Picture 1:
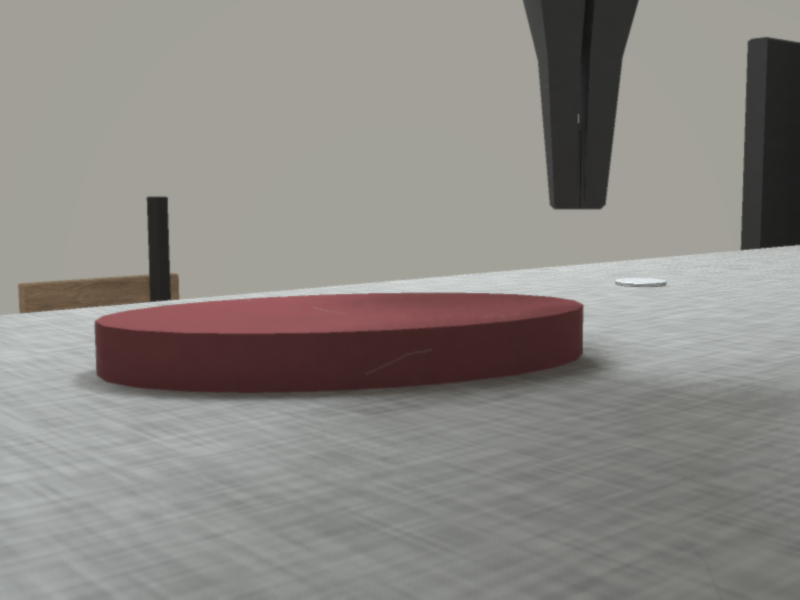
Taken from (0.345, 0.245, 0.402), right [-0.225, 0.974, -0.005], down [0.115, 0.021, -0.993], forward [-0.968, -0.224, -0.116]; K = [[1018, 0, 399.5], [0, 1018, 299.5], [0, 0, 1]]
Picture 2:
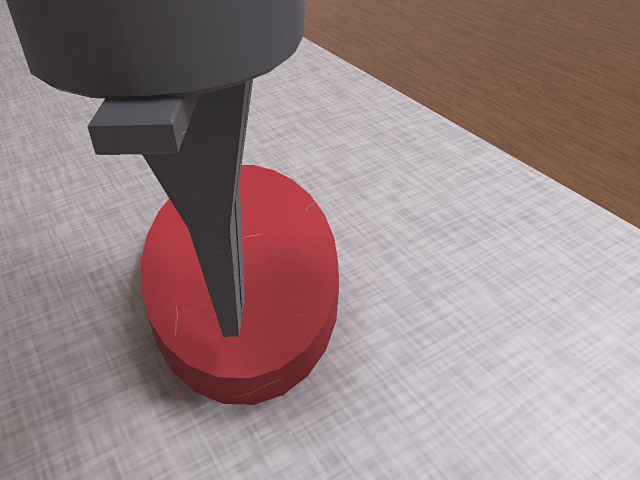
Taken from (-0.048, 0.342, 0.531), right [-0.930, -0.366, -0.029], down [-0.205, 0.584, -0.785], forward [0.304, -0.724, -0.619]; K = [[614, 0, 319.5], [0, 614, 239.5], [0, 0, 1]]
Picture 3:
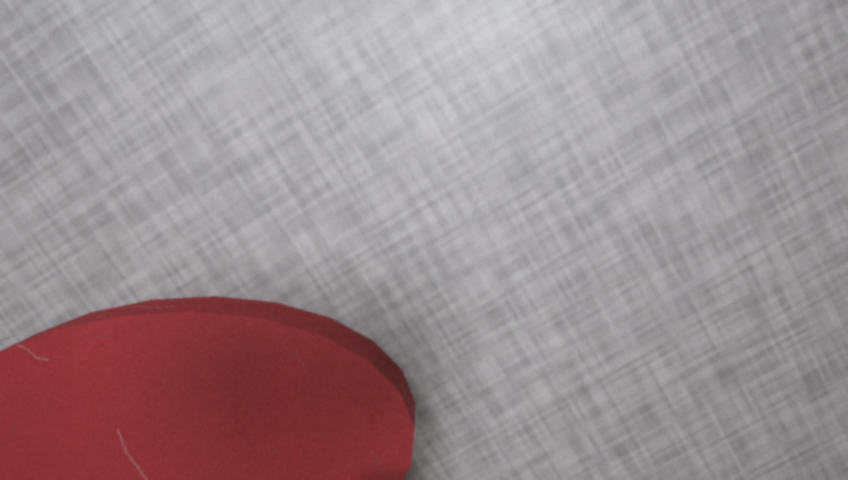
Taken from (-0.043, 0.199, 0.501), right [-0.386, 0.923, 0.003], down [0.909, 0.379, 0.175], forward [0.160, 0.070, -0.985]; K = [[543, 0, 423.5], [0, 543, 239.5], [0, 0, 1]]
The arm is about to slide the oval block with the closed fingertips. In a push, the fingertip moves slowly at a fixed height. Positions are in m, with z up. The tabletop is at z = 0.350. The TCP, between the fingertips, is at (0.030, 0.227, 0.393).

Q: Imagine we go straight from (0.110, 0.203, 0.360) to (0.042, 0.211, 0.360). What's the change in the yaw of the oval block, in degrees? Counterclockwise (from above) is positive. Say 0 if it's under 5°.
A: 26
